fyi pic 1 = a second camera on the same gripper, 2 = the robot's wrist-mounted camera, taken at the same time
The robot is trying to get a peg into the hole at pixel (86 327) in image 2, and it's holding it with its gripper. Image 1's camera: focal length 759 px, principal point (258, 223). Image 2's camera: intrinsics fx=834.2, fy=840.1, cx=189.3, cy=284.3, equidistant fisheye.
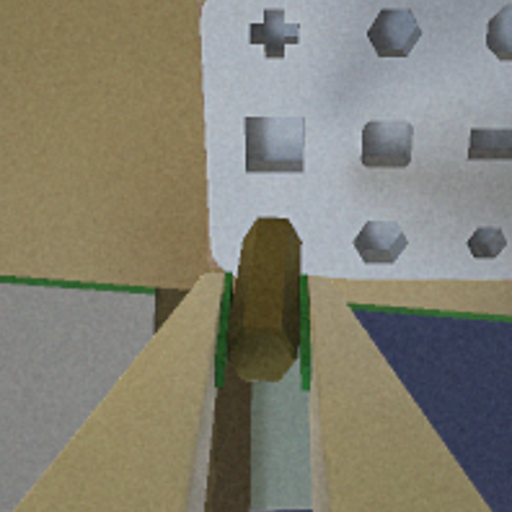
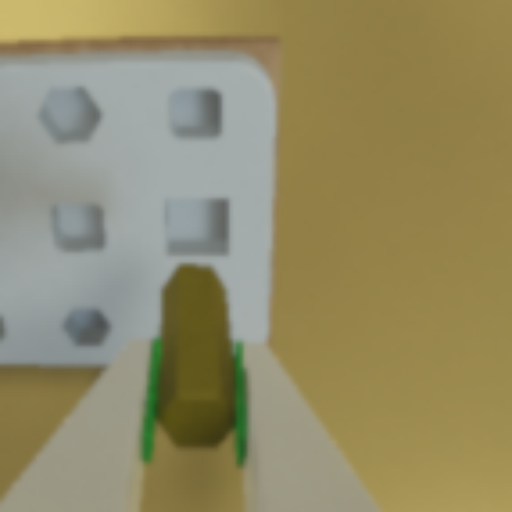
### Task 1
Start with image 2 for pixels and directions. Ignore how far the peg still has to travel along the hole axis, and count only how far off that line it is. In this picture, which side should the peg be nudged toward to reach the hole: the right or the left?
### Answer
It should be nudged toward the left.
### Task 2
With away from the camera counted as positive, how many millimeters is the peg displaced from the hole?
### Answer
-39 mm
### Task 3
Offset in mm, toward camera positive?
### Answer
39 mm
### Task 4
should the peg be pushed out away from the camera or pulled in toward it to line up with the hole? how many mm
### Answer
pushed out away from the camera, 39 mm
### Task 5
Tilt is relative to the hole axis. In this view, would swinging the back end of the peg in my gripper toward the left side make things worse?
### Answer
No
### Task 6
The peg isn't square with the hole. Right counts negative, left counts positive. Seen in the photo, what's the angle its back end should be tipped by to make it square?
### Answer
2°
